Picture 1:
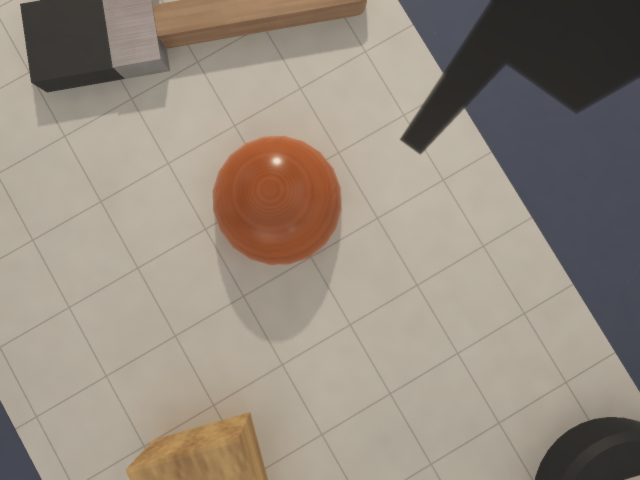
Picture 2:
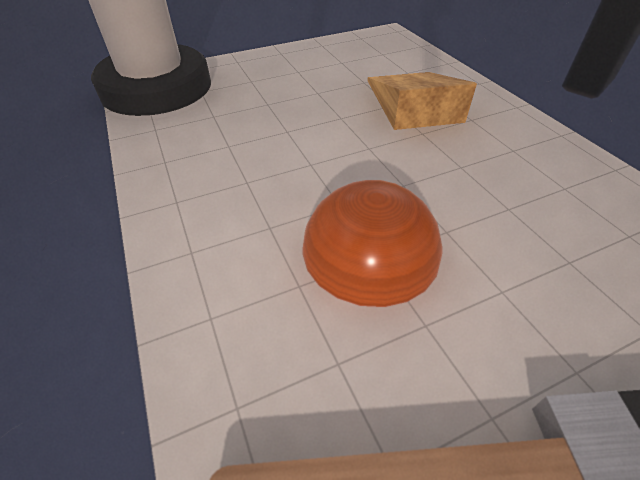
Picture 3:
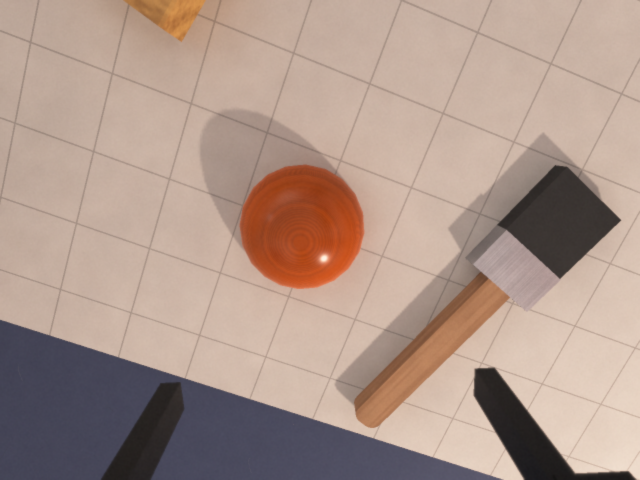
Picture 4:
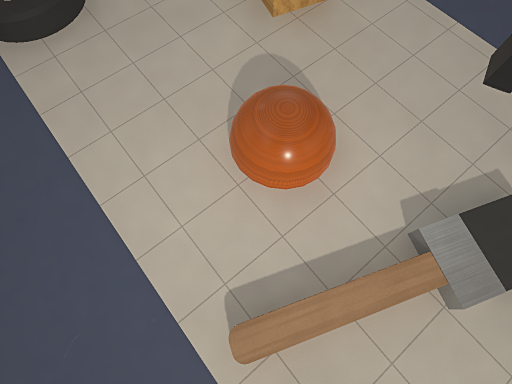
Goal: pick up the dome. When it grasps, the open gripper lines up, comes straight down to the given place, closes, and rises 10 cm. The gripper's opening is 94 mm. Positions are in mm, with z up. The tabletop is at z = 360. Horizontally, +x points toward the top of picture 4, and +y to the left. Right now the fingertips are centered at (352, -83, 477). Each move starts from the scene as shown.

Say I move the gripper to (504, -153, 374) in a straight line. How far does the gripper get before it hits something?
About 168 mm

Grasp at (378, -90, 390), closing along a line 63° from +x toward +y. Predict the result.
It slips out of the fingers as they lift.
